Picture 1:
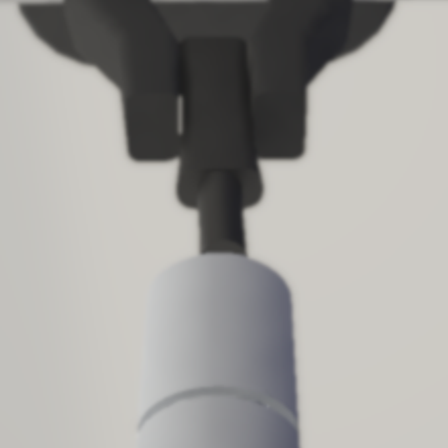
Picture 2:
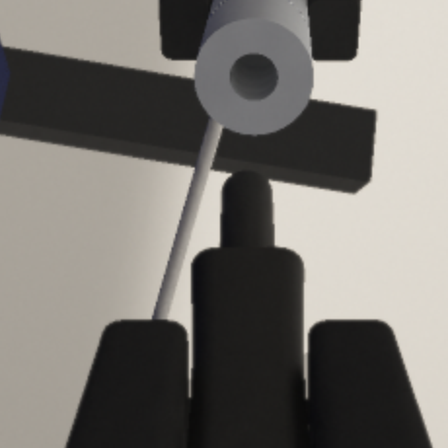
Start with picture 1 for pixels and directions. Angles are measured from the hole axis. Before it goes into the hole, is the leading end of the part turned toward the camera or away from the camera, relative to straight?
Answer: toward

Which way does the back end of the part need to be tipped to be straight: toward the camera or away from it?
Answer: The back end needs to be tipped toward the camera.

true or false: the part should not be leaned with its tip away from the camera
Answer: false

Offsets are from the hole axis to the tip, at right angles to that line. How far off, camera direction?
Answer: 9.1 mm too far from the camera.

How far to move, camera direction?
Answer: 9.1 mm toward the camera.

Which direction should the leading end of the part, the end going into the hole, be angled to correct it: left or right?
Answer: left

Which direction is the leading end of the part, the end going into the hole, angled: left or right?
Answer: right
